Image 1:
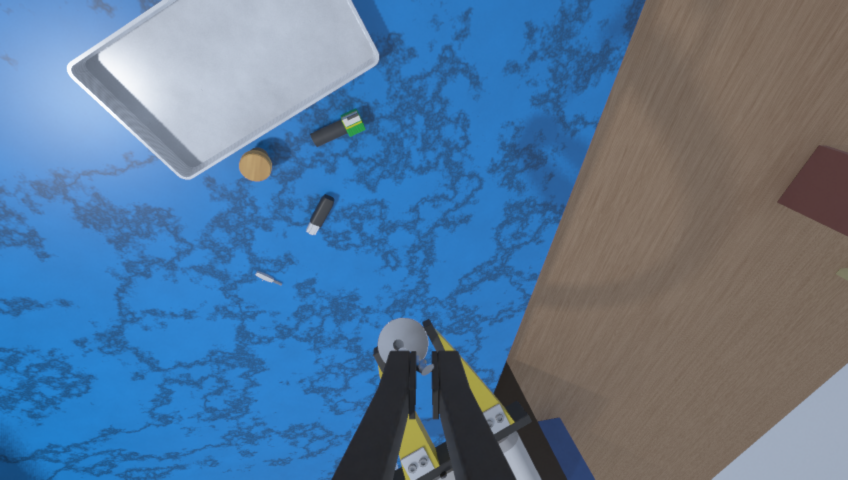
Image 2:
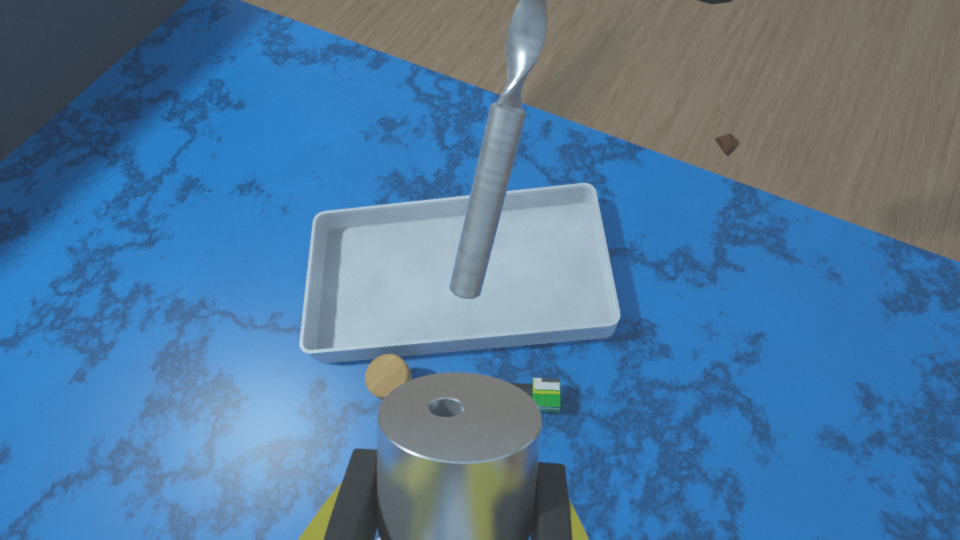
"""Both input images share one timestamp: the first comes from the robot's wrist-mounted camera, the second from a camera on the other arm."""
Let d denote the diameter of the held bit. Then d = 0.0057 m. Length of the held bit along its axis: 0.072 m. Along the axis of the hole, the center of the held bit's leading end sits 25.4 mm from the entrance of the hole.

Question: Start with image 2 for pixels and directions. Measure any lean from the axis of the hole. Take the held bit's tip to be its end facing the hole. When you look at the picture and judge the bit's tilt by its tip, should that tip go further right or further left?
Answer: The tip should go further right.
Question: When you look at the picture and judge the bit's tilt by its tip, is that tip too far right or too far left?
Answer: The tip is too far left.
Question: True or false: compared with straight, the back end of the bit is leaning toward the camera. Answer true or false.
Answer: true
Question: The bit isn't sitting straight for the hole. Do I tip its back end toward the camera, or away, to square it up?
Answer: Away
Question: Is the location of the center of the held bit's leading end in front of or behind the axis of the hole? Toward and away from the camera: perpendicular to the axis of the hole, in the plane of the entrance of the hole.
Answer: In front
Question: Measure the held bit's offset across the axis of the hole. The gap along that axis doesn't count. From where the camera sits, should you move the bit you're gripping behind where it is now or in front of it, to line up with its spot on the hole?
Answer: Behind
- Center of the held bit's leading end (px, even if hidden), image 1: (402, 352)
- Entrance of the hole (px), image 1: (398, 344)
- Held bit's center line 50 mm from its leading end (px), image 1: (417, 363)
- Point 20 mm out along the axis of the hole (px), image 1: (395, 347)
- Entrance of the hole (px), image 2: (446, 406)
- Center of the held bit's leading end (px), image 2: (464, 293)
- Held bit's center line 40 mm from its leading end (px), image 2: (522, 53)
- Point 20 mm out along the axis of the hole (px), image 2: (450, 312)
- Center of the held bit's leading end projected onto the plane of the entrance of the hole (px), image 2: (457, 420)
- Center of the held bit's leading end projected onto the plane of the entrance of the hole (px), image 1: (405, 349)
